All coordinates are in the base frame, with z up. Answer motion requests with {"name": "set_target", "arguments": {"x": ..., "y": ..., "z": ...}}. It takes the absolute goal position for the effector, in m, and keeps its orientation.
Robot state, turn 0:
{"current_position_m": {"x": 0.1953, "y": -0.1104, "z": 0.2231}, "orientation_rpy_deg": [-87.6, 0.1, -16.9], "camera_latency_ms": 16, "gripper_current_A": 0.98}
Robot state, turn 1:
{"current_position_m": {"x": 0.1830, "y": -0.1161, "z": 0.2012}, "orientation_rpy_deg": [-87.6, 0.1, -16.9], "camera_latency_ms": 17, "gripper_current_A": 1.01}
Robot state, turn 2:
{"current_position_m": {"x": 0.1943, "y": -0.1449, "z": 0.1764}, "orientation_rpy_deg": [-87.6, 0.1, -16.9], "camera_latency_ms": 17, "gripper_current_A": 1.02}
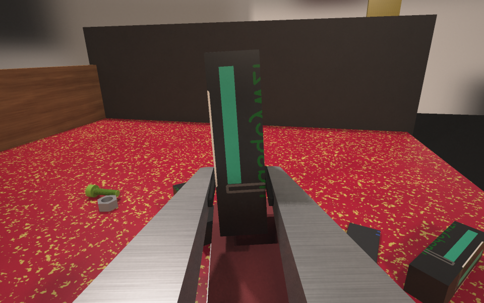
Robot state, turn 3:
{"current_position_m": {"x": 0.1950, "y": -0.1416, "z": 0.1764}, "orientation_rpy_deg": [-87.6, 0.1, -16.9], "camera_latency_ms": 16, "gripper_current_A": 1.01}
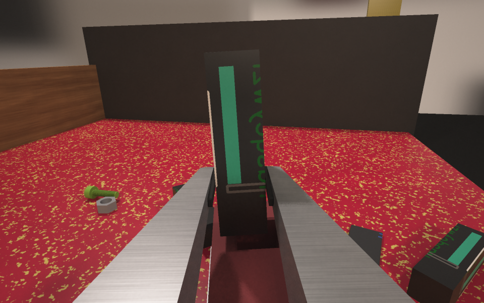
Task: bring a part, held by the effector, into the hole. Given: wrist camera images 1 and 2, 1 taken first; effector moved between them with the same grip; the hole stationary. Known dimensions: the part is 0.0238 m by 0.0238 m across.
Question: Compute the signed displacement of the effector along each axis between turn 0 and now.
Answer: {"x": -0.0003, "y": -0.0312, "z": -0.0467}

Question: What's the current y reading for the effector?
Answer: -0.1416 m

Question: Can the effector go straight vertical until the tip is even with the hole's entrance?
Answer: {"name": "set_target", "arguments": {"x": 0.1950, "y": -0.1416, "z": 0.1685}}

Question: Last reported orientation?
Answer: [-87.6, 0.1, -16.9]
